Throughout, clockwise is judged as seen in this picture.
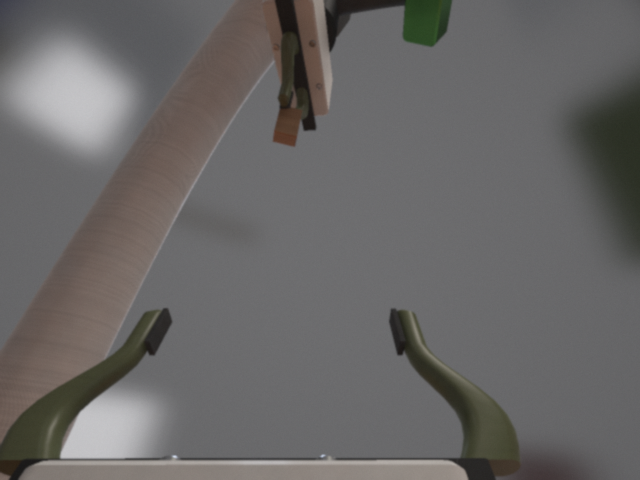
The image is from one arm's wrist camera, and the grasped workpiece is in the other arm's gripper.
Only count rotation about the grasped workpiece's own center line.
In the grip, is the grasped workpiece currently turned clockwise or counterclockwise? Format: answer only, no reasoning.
clockwise
